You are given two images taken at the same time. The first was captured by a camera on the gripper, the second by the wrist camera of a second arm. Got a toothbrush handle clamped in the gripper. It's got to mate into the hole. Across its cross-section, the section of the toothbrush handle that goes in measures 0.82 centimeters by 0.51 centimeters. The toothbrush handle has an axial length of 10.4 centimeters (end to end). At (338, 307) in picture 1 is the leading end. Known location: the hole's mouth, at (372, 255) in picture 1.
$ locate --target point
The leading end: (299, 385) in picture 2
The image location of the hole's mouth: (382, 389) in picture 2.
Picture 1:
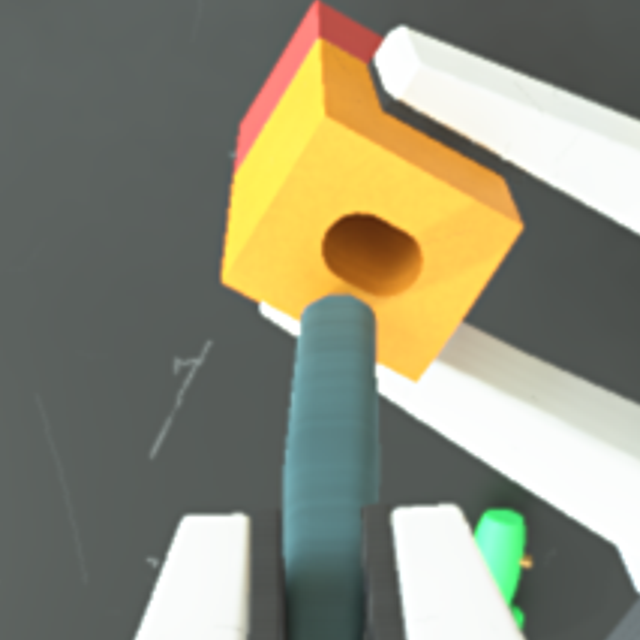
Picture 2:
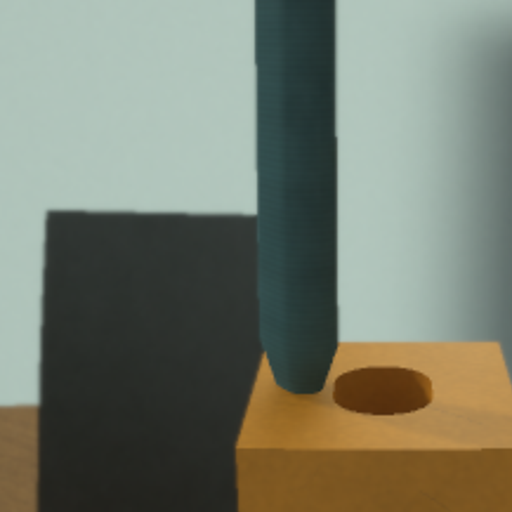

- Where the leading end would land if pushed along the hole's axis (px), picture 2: (299, 388)
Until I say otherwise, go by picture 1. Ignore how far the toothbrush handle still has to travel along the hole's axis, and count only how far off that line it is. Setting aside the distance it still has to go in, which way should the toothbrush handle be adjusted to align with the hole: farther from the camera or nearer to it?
Nearer
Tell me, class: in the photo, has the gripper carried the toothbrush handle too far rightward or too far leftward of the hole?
It has carried it too far leftward.
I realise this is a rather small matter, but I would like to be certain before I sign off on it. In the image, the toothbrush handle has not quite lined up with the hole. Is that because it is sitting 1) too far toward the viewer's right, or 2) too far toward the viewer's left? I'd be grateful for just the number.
2
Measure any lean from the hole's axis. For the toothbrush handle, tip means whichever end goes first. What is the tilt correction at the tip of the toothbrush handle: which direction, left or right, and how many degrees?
Left, 2°
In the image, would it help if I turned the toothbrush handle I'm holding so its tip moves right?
No
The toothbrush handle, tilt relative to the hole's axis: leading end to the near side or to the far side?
Far side
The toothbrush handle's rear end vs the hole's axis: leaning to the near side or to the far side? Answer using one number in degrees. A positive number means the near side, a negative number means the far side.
2
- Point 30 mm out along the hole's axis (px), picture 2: (382, 31)
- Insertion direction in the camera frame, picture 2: [0.00, 0.99, 0.17]
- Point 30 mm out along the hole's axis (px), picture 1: (388, 377)
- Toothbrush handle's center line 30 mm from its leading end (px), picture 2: (295, 27)
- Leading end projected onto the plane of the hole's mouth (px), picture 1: (338, 306)
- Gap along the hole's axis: 0.3 mm
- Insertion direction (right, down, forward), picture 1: [-0.03, -0.18, 0.98]
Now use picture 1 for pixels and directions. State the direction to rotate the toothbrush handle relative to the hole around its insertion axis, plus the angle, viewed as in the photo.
clockwise, 33°
